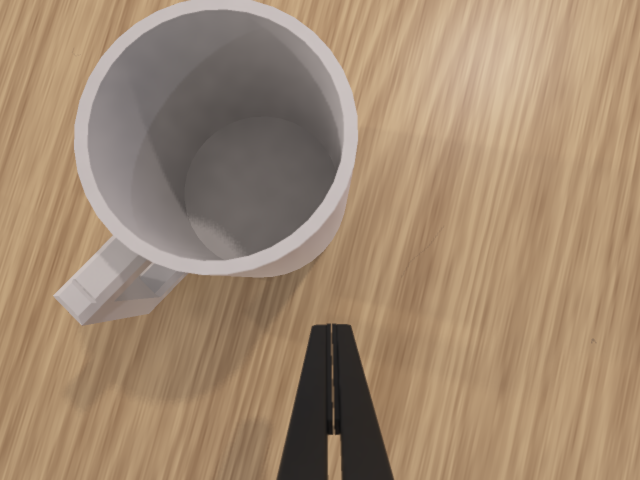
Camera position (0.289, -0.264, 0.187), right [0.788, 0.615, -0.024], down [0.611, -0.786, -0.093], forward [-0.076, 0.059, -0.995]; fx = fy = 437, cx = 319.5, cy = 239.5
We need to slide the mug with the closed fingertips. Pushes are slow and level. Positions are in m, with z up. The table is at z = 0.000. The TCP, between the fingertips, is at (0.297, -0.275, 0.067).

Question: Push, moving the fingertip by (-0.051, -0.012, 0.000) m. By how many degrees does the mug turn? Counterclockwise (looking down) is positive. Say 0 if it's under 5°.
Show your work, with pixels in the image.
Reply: The push goes from (331, 330) to (158, 249).
In the image, it goes mostly left.
The center of mass is at (236, 186). Projected to the push's height, it's at (211, 161).
The push's line passes below the center of mass.
Pushing left, below the center of mass, turns it clockwise.
Answer: -16
